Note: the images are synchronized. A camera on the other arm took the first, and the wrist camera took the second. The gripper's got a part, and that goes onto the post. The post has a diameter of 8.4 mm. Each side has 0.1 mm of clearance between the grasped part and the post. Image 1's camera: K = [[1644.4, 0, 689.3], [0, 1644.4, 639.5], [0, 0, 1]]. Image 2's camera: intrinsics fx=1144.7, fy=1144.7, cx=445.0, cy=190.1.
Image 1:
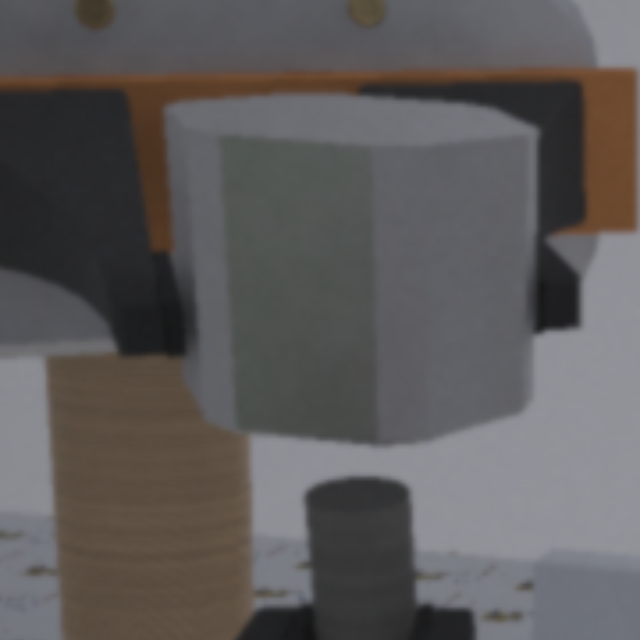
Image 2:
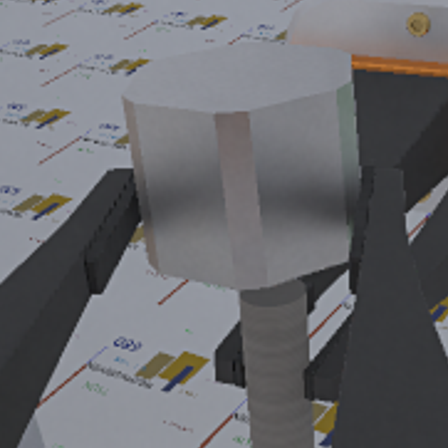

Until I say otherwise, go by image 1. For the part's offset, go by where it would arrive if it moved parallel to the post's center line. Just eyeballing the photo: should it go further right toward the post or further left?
It should go further left.
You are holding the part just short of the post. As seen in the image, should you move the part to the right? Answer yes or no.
No
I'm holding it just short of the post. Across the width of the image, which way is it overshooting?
To the right.
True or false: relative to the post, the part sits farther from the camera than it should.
True
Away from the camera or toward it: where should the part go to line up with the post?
Toward it
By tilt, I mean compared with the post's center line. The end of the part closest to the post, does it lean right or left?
It leans left.
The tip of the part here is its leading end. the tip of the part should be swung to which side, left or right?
right
